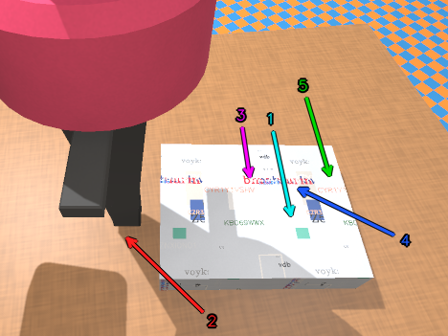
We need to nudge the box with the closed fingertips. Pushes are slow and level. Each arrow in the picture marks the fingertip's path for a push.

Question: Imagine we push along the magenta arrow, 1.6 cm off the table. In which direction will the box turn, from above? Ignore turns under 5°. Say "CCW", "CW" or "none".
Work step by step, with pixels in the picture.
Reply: The push goes from [242, 128] to [249, 176].
In the picture, it goes mostly down.
The center of mass is at [252, 212]. Projected to the push's height, it's at [254, 208].
The push's line passes through the center of mass.
Pushing down, through the center of mass, slides it with almost no turn.
Answer: none
